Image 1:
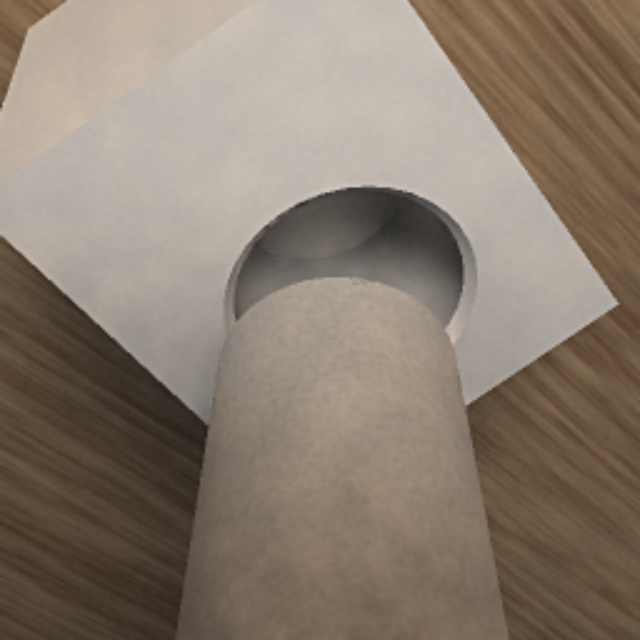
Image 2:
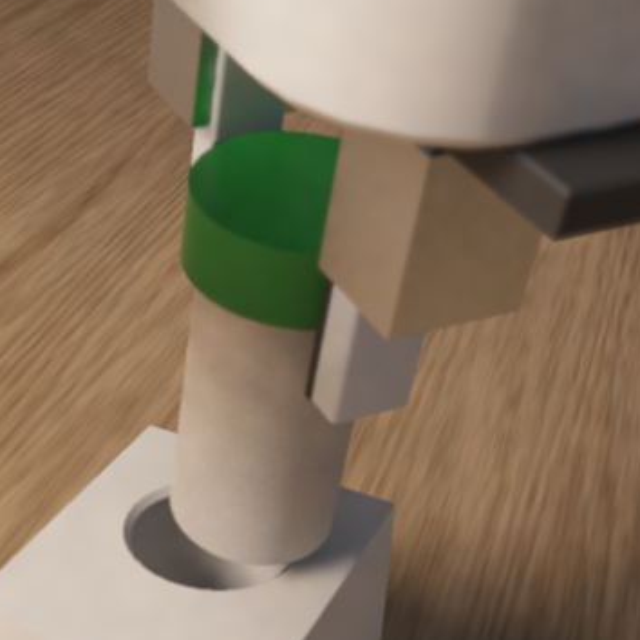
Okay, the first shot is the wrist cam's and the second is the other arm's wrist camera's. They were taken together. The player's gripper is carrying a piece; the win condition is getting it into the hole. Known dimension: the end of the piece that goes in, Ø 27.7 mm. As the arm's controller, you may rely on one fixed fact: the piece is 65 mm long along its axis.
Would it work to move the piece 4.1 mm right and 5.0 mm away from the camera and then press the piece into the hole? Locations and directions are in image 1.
No. That move goes the wrong way. Swing the piece's back end 9° right and 3° away from the camera, pivoting on its leading end. Move the piece 4.1 mm right and 5.0 mm towards the camera. Then slide it straight in.
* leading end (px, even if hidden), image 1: (337, 371)
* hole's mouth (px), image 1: (353, 299)
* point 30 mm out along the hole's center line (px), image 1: (418, 505)
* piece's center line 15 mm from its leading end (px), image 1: (339, 474)
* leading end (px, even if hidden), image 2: (250, 508)
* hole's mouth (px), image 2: (211, 532)
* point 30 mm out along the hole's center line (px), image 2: (216, 385)
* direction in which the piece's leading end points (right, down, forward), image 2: [-0.01, 0.80, 0.59]
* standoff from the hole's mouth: 5.3 mm
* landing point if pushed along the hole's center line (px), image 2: (249, 533)
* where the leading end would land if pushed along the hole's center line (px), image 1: (329, 340)
